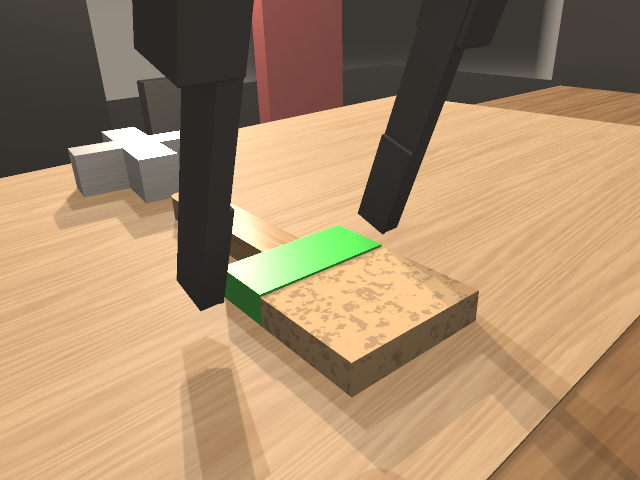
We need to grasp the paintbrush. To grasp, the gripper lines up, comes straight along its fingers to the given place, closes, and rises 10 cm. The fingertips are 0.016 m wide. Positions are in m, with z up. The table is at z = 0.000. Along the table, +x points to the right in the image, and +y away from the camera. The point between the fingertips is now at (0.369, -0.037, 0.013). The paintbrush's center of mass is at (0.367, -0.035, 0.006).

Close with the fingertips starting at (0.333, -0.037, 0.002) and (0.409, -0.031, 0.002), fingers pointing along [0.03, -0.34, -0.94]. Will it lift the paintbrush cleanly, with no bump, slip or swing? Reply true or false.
false
